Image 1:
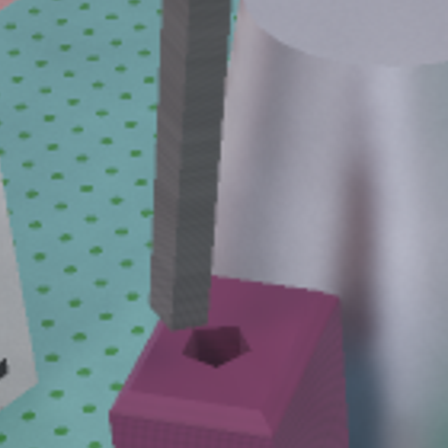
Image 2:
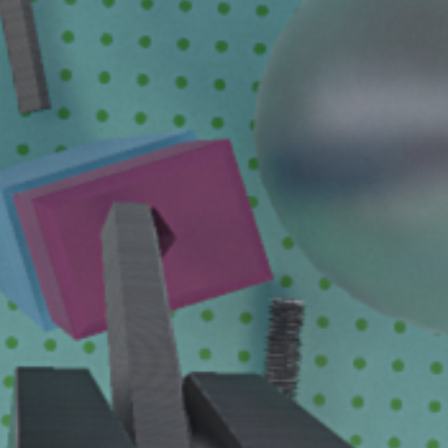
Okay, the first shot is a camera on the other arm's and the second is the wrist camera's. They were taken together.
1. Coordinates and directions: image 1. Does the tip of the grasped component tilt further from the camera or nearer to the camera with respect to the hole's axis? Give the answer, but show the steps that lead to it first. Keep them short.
If it were straight, the grasped component would be seen about 55° from end-on
It's seen about 40° from end-on
Its rear end leans 55 - 40 = 15° nearer to the camera, so its tip points further from the camera
Final answer: further
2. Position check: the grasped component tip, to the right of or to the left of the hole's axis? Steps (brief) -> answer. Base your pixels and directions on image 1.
Tip at (181, 309), hole at (216, 345)
Gap along the axis ≈ 6.0 mm
Pushed straight in, it lands at (186, 353)
Its miss has a component of 30.4 px to the left
Scale that way ≈ 8.72 px/mm
Offset = 30.4 / 8.72 = 3.5 mm
Final answer: left
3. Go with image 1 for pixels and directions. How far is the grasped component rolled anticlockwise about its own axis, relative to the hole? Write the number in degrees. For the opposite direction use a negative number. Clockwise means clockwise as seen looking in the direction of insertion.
-19
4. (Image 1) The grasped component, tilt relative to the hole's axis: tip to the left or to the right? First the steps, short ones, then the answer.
Tip at (181, 309)
30 mm back along its center line: (193, 119)
If it were straight, that would be at (152, 69)
The difference has a component of 34.5 px to the right
At about 9.74 px/mm, that's 34.5 / 9.74 = 3.5 mm
Its rear end leans asin(3.5 / 30) = 7° that way, so its tip points to the left
Final answer: left
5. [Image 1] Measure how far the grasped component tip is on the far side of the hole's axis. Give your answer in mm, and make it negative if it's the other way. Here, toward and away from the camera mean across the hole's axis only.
-1.1
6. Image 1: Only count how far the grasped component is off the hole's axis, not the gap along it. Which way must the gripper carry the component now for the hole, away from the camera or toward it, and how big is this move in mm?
Away from the camera, 1.1 mm.
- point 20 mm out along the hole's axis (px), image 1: (200, 195)
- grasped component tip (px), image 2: (129, 224)
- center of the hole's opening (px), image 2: (144, 237)
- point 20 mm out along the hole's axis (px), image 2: (176, 246)
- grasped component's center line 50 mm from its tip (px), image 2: (148, 380)
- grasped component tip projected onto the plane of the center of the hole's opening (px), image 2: (121, 222)
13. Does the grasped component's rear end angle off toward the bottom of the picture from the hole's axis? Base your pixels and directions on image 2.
yes
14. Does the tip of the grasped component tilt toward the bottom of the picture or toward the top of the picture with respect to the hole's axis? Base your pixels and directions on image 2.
up
